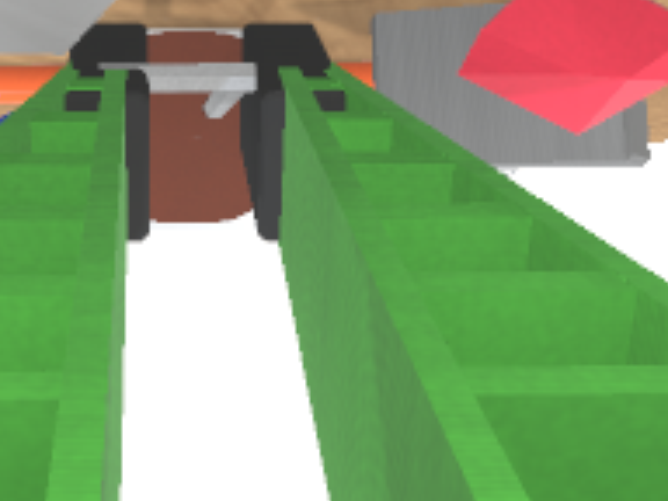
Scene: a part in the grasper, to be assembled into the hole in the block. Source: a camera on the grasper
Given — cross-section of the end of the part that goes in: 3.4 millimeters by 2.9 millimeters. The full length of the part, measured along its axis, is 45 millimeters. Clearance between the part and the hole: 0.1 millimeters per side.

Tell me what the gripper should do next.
It's lined up and straight, so guide it straight in.
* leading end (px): x=214, y=107
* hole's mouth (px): x=213, y=108
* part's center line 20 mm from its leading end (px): x=223, y=96
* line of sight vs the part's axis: 6°
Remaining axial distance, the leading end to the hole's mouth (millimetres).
Hard to tell when looking along the axis: probably 0 to 14 mm. A side view would help.
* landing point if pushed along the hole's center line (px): x=213, y=108
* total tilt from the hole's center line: 0°
